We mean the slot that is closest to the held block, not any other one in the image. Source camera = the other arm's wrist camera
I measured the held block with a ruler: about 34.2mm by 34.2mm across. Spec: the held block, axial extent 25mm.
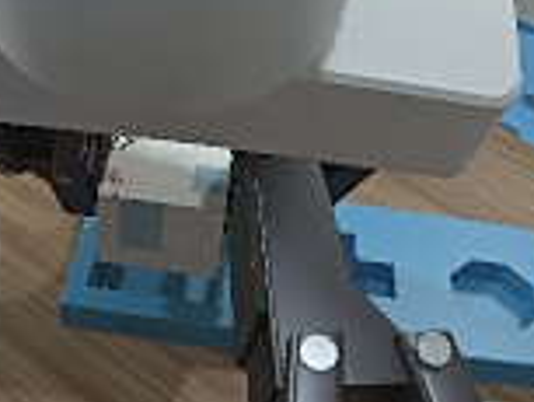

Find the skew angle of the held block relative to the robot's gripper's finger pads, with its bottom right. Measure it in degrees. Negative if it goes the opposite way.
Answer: -0.4
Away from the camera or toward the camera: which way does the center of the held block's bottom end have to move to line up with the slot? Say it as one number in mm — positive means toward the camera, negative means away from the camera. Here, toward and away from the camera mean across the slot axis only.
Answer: -0.2
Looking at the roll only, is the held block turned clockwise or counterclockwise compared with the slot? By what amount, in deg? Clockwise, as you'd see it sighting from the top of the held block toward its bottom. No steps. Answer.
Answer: 0.0°
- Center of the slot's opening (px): (162, 249)
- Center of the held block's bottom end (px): (164, 229)
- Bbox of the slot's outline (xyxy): [93, 204, 225, 299]
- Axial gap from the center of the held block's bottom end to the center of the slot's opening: 8.3 mm
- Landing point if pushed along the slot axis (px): (162, 249)
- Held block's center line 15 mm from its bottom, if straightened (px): (167, 190)
